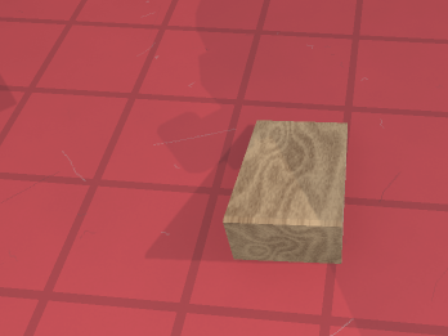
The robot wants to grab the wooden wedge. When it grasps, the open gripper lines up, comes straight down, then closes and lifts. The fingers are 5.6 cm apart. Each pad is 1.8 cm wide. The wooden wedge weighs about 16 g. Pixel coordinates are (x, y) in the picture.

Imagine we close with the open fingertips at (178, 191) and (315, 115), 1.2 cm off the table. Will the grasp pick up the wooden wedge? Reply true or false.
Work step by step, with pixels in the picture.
Way in: clear.
The fingers overlap it by 0.4 cm from their tips.
They meet a corner or a slope.
That's too steep for friction to hold.
Answer: false
